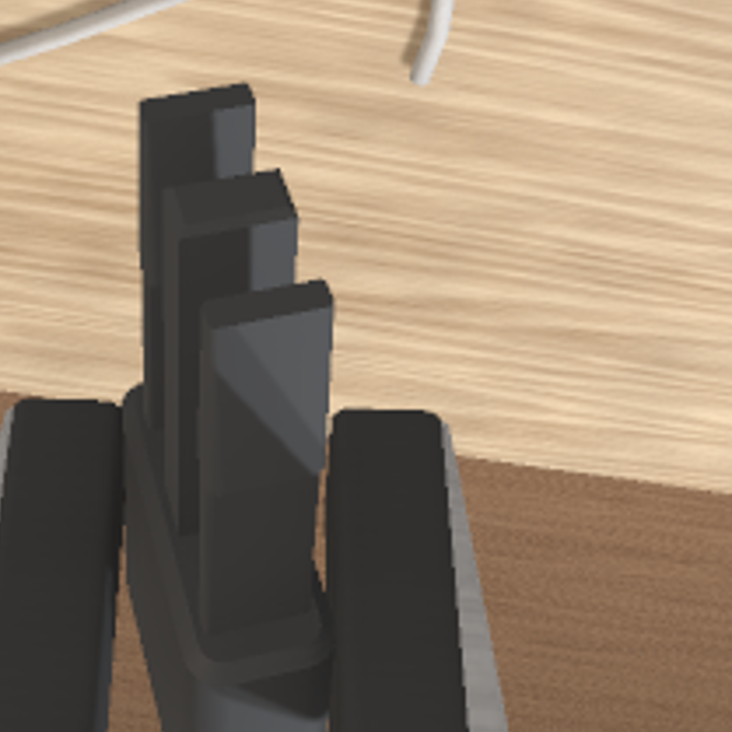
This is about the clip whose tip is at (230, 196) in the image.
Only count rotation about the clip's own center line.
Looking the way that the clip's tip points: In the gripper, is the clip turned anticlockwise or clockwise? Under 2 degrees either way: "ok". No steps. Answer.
clockwise
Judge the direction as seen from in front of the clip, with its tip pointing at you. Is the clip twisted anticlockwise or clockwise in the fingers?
anticlockwise
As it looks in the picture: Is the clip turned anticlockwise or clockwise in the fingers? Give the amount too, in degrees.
anticlockwise, 16 degrees
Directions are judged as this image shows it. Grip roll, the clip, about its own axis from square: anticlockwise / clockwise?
anticlockwise
